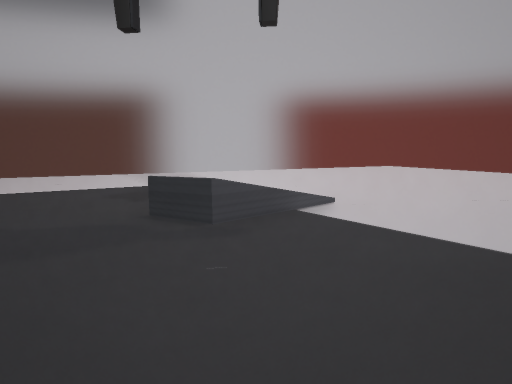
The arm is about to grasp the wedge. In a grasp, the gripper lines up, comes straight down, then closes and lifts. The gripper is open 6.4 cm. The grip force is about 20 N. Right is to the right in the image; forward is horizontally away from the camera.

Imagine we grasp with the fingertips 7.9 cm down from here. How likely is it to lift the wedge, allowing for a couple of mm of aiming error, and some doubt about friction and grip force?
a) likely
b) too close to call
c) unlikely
c
